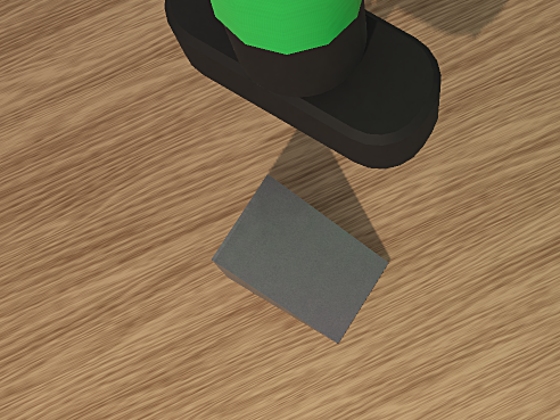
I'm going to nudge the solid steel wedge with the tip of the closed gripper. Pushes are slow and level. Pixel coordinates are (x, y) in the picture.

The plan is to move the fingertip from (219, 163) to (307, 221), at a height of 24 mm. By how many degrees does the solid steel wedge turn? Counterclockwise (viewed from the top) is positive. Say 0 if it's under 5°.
-37
